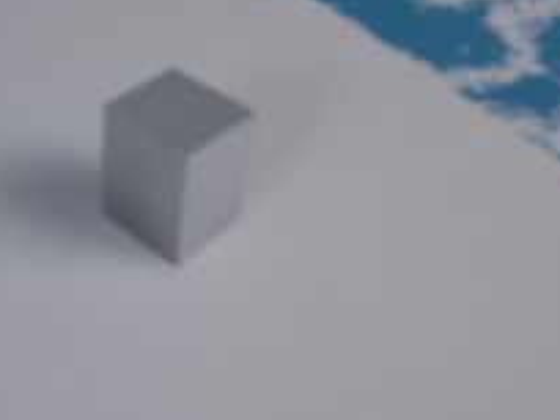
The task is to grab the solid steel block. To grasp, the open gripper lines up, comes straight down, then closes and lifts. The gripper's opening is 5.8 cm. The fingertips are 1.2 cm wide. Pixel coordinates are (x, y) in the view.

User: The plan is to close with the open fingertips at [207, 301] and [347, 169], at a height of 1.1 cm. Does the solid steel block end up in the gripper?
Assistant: No.
